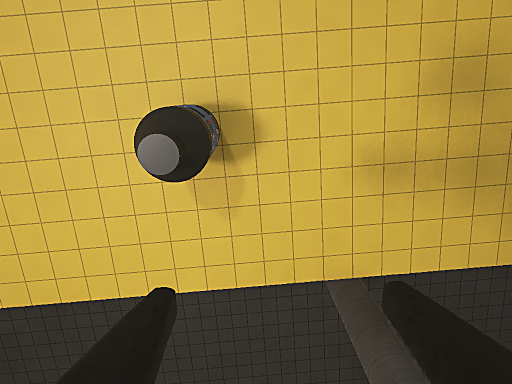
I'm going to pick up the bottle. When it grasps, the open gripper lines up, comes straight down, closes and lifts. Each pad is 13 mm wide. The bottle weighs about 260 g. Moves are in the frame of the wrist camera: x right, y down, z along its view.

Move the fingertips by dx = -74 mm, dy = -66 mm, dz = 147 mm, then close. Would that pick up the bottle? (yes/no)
yes

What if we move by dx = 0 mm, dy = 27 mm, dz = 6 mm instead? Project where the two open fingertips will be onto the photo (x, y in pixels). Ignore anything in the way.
(180, 378) and (376, 371)

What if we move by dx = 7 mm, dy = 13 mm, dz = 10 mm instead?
(204, 329) and (392, 323)

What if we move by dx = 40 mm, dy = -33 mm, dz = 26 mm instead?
(295, 196) and (460, 193)

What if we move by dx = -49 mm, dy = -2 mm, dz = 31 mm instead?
(71, 273) and (233, 268)
